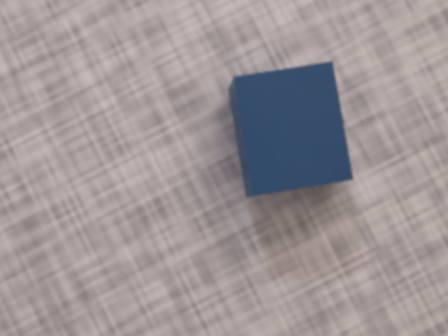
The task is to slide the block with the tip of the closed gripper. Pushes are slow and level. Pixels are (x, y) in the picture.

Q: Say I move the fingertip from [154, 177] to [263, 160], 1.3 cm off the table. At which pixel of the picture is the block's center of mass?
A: [287, 132]

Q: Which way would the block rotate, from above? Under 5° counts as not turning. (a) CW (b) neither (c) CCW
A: c
